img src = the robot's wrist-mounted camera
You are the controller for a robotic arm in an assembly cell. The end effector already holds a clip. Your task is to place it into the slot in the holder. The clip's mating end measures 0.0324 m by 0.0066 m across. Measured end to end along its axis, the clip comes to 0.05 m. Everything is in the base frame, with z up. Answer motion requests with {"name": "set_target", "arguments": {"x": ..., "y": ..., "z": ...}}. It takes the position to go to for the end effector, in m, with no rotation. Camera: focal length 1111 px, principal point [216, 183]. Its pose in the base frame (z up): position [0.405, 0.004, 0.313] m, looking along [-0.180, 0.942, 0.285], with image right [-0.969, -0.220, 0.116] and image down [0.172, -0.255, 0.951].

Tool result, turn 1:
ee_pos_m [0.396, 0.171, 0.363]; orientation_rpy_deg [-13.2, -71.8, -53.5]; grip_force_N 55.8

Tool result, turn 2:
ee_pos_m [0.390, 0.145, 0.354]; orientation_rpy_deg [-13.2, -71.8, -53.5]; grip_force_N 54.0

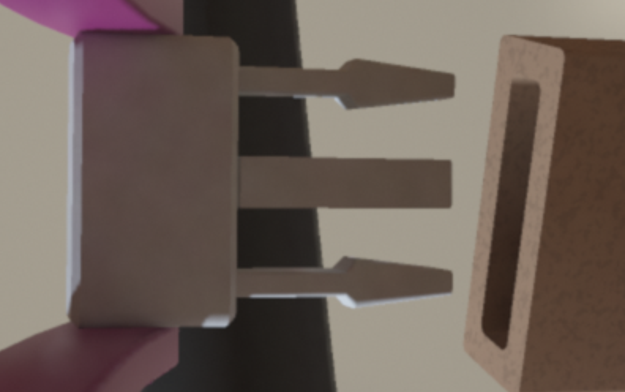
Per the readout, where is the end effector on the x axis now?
0.390 m
